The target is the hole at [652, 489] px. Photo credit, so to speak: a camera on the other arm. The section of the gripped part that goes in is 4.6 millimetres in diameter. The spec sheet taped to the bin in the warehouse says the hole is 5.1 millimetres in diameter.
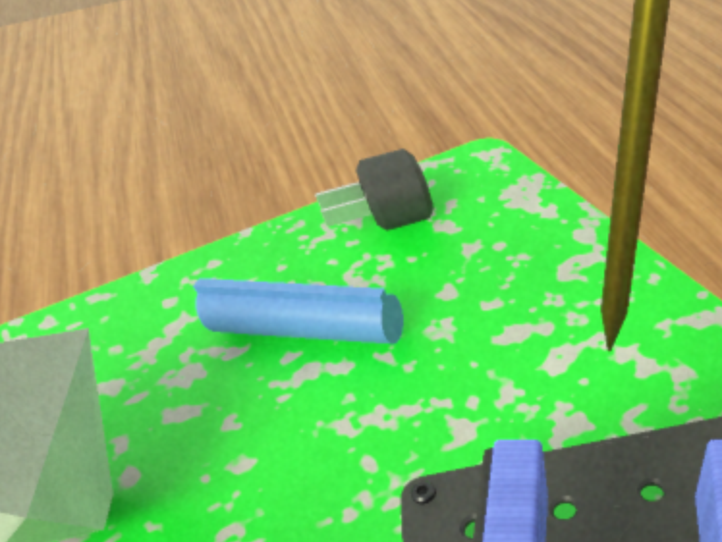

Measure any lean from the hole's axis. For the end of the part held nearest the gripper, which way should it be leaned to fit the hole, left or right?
left

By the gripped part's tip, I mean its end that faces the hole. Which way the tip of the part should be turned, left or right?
It should be turned to the right.

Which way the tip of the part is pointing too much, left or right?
It points too much to the left.

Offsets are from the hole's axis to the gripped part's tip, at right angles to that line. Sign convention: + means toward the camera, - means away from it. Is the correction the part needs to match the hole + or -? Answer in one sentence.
The correction is -.

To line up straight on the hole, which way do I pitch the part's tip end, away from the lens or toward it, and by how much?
Away from the lens, 19°

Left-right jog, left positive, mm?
-8.1 mm

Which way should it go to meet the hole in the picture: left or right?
Right
